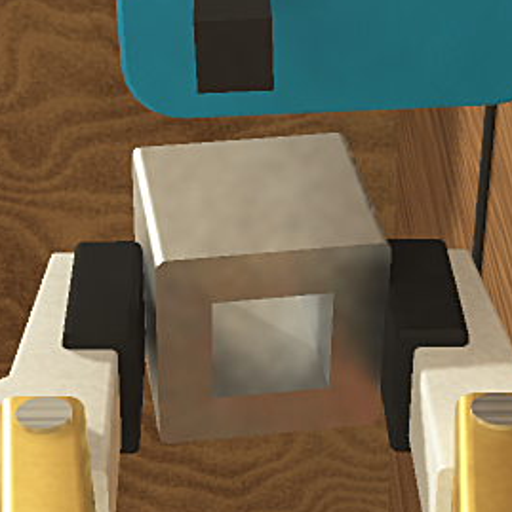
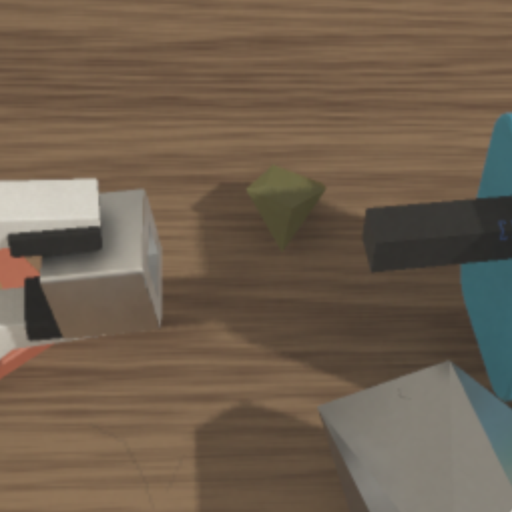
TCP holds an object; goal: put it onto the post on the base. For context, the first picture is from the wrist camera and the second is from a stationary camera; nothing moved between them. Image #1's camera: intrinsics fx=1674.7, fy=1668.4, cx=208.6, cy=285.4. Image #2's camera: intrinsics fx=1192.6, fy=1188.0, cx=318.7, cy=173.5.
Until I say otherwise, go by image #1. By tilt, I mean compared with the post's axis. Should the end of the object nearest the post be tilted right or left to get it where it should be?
right
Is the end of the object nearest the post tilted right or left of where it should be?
left
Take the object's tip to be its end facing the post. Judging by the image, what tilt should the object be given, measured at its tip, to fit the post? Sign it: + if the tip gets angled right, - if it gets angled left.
8°
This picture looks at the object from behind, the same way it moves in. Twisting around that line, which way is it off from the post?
Clockwise.
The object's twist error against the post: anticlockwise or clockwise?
The twist error is clockwise.
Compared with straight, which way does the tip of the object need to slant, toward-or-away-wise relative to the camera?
Away from the camera
